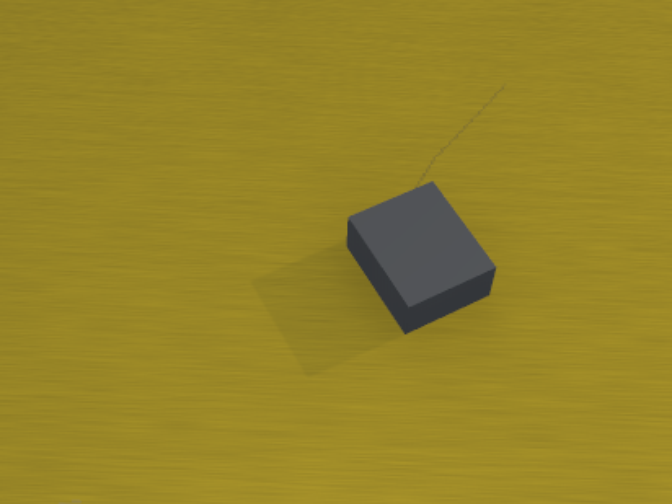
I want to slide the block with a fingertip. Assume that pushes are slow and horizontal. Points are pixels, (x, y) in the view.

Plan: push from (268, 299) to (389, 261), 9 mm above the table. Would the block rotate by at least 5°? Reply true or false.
false

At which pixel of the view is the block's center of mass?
(419, 256)

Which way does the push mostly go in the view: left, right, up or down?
right
